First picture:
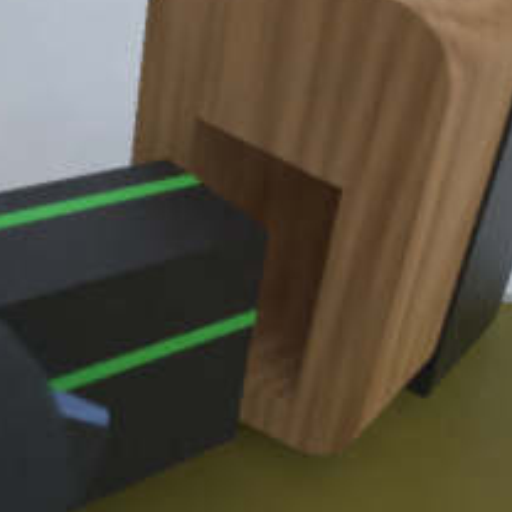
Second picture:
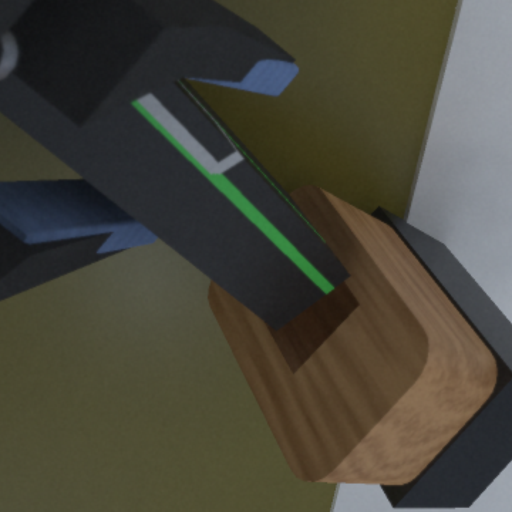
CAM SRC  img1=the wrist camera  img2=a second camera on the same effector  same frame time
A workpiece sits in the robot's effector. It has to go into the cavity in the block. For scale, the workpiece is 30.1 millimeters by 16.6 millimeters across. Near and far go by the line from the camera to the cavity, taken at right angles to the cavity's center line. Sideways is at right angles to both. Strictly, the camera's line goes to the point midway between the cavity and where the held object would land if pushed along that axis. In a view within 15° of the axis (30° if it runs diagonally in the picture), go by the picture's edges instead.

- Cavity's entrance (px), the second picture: x=295, y=288

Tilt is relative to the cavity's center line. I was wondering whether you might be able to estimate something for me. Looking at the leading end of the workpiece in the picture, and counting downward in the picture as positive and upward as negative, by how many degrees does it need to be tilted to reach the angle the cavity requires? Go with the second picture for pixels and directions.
-16°

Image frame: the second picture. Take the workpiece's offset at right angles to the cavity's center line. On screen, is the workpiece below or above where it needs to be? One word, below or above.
above
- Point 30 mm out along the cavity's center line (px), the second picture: x=160, y=239
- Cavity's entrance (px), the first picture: x=247, y=271
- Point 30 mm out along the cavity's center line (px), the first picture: x=84, y=388
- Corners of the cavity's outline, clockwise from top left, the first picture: x=195, y=116, x=343, y=189, x=292, y=407, x=164, y=343

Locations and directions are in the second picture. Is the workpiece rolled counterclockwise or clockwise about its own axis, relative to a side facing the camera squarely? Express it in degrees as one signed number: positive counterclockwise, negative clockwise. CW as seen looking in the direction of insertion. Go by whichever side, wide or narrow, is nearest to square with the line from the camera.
-7

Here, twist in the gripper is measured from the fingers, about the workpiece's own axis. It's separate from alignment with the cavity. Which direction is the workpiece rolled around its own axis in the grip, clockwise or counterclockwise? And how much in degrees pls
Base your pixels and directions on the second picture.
Counterclockwise, 2 degrees

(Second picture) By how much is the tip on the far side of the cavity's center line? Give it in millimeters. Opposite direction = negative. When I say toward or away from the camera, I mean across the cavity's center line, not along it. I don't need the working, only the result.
3.1

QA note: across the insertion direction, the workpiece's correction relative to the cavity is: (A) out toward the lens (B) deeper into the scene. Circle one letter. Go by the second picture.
A
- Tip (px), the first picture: x=203, y=304
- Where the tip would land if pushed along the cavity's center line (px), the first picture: x=219, y=293
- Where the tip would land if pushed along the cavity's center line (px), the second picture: x=296, y=263
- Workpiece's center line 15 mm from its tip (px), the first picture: x=93, y=340

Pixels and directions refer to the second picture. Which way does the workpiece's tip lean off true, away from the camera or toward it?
Away

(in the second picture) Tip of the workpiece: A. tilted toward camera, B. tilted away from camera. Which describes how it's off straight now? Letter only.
B
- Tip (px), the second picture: x=283, y=258

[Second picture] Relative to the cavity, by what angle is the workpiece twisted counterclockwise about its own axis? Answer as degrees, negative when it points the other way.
2

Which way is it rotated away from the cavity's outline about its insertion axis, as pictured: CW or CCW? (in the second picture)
CCW
